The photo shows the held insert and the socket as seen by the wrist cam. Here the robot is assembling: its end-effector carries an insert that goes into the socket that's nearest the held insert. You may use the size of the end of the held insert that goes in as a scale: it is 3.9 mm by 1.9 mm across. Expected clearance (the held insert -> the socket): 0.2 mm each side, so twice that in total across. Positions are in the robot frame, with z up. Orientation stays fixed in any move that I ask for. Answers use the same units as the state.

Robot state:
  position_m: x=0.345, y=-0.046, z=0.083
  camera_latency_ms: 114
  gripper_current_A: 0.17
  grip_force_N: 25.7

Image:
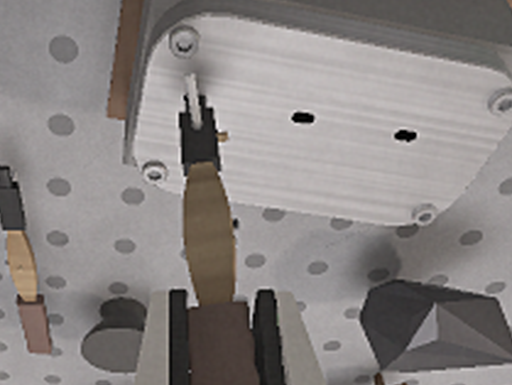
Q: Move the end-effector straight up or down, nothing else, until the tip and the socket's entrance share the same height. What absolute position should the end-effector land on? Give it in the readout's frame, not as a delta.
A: x=0.345, y=-0.046, z=0.083

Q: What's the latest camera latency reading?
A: 114 ms
